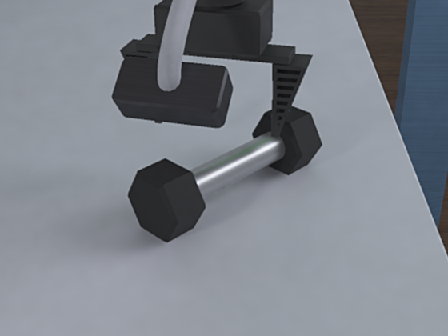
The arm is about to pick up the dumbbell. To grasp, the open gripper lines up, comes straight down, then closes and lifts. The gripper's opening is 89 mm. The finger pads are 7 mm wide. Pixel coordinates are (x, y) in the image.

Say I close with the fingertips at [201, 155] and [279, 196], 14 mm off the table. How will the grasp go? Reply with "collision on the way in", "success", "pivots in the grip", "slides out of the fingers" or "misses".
success
